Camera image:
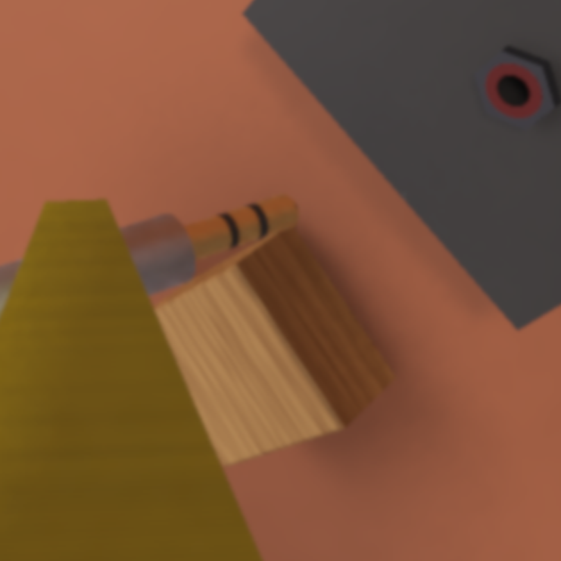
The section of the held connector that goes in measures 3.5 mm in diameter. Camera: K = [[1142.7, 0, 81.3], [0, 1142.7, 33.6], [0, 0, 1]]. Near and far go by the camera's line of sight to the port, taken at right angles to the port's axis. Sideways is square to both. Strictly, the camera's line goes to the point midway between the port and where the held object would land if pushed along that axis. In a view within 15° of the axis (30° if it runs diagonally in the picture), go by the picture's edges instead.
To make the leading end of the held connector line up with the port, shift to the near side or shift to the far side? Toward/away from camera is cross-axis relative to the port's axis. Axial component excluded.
near side
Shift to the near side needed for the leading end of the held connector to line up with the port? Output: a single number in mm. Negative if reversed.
2.7
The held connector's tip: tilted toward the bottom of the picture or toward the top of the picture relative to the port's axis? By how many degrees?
down, 15°
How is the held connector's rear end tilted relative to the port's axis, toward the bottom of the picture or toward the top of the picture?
up
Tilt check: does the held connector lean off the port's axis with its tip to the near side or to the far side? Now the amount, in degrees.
near side, 9°
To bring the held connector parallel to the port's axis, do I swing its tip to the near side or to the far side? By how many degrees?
far side, 9°
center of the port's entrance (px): [513, 90]
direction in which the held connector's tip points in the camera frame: [0.88, -0.20, 0.43]
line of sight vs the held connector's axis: 57°
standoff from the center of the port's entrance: 38.7 mm
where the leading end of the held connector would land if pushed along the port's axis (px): [475, 75]
